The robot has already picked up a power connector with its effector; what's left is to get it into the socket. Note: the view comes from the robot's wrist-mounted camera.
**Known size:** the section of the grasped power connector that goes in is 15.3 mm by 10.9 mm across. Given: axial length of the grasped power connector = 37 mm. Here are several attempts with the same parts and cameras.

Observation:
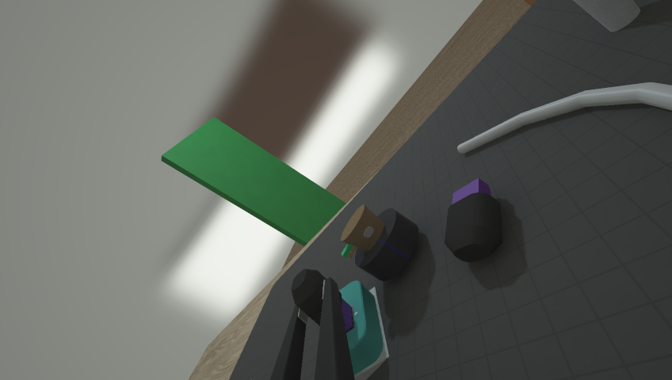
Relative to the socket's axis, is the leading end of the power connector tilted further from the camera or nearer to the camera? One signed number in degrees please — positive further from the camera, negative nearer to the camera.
0.0

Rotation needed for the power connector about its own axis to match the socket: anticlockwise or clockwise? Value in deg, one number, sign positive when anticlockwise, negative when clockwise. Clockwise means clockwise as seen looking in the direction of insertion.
0.0

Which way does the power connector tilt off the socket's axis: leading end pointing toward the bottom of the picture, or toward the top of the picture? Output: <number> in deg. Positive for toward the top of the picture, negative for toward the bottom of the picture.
0.0

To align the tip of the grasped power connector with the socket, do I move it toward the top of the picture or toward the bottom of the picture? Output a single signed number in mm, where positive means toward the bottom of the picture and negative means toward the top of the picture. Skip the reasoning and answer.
0
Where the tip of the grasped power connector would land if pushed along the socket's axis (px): [344, 321]

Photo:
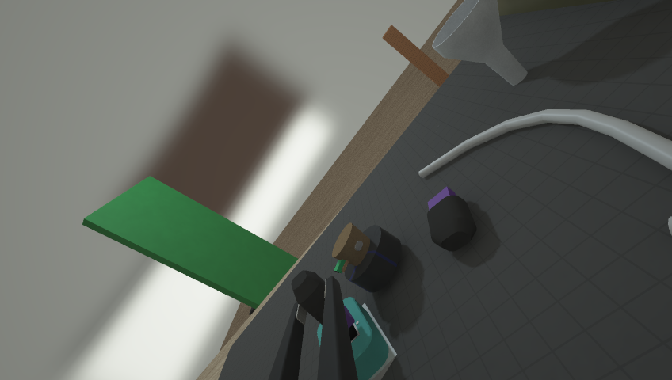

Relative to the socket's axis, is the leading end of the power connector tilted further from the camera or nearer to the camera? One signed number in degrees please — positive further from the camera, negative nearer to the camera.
0.5

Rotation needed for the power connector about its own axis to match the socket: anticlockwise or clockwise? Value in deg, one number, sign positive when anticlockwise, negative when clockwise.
-3.9

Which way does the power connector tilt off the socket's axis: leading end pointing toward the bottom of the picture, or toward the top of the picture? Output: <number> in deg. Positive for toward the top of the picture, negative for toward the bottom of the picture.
0.3

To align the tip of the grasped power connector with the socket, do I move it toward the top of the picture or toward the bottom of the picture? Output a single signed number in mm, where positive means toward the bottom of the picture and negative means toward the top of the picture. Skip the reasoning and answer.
4
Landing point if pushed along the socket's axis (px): [354, 330]

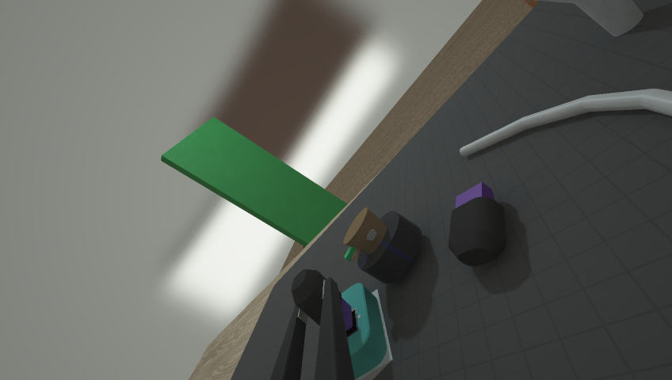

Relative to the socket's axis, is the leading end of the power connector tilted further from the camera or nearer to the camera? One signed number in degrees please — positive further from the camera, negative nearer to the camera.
-0.2

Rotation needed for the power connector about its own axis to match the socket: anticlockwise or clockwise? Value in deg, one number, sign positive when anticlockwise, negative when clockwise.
0.0

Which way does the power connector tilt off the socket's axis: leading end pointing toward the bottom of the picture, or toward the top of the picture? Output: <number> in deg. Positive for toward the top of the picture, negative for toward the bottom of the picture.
0.4

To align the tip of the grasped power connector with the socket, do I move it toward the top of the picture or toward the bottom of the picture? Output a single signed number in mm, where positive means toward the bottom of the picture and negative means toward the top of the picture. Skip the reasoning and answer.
0
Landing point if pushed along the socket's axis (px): [348, 324]

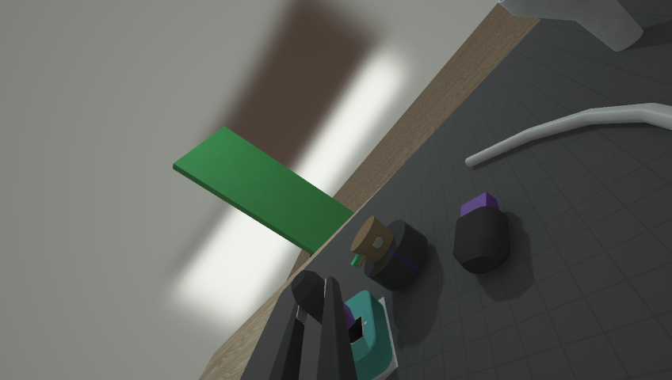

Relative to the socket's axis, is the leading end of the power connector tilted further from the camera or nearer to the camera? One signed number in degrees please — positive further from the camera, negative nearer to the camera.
-2.0

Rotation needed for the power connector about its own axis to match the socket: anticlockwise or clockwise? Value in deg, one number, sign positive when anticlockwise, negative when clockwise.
-16.2

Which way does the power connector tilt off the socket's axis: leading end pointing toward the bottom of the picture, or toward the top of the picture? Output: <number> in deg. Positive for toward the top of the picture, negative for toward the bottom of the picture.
2.6
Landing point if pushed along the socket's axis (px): [356, 332]

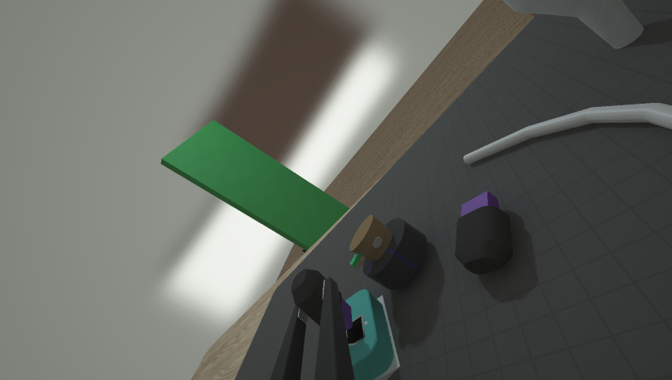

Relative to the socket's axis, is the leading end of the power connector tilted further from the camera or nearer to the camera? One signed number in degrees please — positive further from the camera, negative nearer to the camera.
-0.1

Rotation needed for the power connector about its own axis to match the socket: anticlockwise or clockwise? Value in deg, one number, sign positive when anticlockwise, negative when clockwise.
0.0

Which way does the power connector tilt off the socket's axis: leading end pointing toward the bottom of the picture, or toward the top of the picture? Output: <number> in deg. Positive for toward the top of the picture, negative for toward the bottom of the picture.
-0.1
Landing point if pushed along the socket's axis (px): [354, 331]

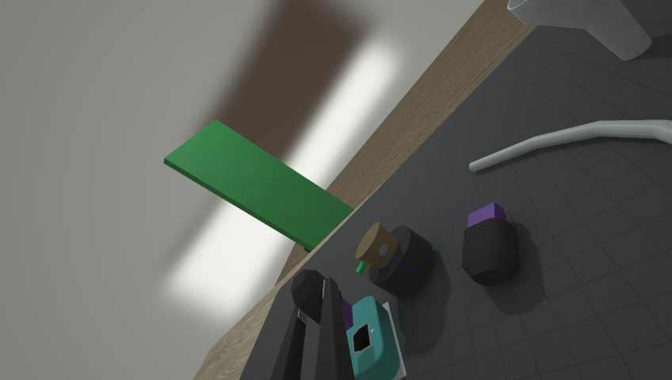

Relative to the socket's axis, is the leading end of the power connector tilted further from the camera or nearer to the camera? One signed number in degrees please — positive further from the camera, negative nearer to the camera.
-1.1

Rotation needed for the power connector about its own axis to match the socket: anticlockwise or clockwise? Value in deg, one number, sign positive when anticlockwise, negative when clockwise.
0.0

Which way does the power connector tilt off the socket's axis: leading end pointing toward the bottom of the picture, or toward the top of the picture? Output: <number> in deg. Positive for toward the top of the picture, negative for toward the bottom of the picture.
1.6

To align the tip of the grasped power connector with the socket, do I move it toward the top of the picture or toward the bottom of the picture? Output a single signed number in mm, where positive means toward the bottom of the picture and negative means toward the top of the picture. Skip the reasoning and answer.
1
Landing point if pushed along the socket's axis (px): [363, 337]

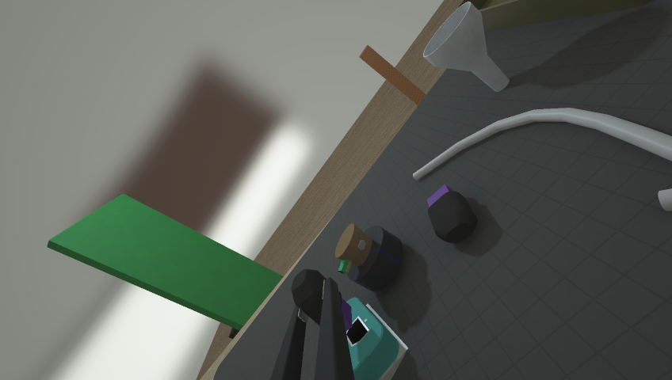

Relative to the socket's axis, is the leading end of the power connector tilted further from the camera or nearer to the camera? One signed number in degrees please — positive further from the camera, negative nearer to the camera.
0.0

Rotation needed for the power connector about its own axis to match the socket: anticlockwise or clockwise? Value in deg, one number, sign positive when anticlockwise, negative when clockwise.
22.1

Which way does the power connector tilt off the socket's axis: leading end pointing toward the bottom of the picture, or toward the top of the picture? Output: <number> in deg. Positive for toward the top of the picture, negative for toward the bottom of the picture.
0.0

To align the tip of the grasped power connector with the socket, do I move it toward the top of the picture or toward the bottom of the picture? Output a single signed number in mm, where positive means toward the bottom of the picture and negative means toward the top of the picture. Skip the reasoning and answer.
0
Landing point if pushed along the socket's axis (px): [357, 333]

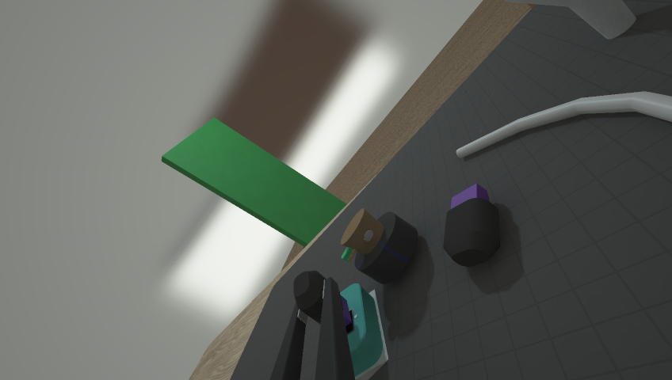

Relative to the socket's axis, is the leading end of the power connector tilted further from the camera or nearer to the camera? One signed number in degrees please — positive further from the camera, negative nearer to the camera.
14.9

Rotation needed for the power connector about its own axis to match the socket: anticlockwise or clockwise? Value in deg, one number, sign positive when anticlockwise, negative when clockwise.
0.0

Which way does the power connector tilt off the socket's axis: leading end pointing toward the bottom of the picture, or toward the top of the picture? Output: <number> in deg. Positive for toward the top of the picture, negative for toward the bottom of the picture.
3.5

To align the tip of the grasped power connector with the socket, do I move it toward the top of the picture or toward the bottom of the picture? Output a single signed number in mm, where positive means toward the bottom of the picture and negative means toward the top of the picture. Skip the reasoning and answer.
2
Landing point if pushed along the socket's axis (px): [344, 318]
